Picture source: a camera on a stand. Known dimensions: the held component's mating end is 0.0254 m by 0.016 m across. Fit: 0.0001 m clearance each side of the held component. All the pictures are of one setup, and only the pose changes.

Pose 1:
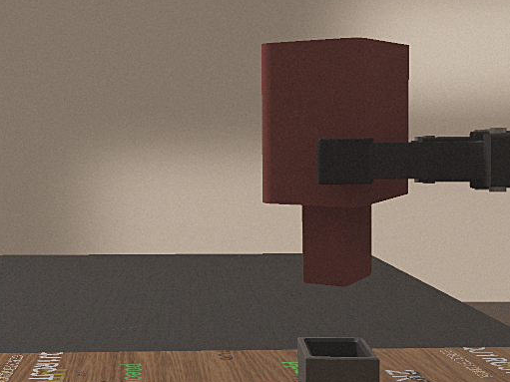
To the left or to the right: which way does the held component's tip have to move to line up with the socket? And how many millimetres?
0.5 mm left

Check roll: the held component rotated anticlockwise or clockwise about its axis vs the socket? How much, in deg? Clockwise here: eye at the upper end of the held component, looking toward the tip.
29° clockwise

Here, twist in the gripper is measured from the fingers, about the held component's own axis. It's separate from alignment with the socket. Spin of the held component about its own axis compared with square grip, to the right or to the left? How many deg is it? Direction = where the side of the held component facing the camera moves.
29° left

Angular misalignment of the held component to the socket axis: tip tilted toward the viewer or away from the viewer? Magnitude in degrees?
3° away

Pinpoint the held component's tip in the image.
(337, 278)

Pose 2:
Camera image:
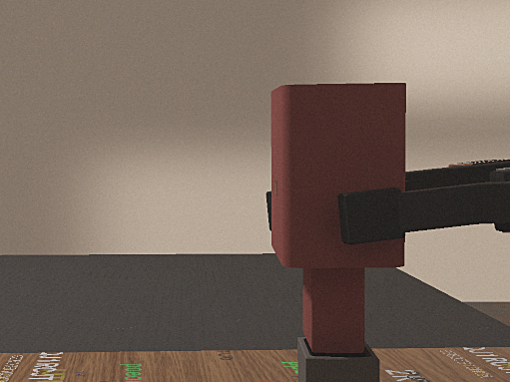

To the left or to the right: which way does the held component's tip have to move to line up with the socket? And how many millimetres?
1.1 mm right

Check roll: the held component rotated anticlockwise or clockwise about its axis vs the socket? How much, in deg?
1° anticlockwise

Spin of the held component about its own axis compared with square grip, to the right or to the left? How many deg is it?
14° left

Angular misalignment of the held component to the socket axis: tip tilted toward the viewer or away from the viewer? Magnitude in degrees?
2° away

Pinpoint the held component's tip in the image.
(332, 343)

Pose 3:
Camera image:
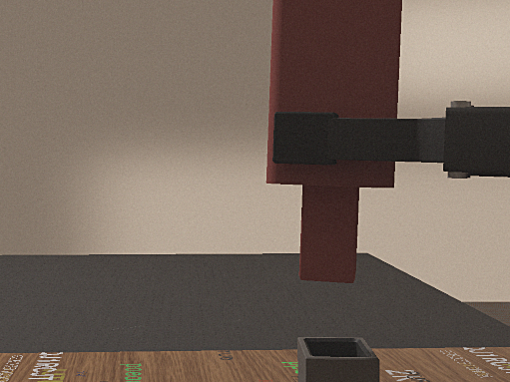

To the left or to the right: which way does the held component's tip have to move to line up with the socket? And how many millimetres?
2.3 mm right

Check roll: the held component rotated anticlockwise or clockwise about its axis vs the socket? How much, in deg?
9° clockwise

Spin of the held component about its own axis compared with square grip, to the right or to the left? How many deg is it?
8° right

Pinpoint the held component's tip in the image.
(328, 276)

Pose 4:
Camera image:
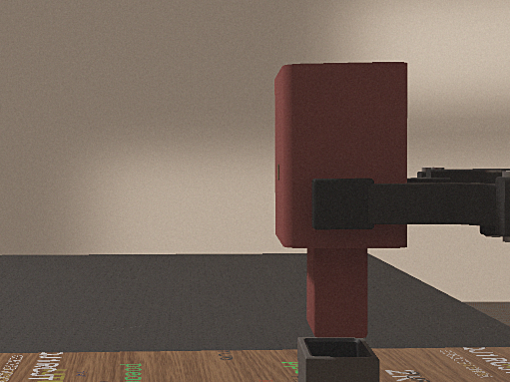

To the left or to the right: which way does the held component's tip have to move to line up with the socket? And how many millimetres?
0.0 mm

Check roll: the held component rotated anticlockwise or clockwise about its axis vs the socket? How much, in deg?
0°

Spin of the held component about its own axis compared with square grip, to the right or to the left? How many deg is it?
0°

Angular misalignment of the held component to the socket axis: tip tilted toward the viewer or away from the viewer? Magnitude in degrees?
0°

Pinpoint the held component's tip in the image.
(336, 329)

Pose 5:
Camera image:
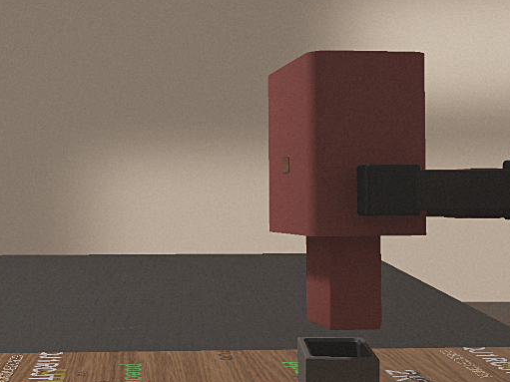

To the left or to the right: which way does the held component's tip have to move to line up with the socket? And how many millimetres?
2.0 mm left

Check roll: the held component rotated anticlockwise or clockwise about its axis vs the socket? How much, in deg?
12° anticlockwise

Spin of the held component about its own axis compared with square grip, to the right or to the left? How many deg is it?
9° left

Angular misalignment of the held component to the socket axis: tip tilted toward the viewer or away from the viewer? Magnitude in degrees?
3° toward

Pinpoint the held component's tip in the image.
(342, 324)
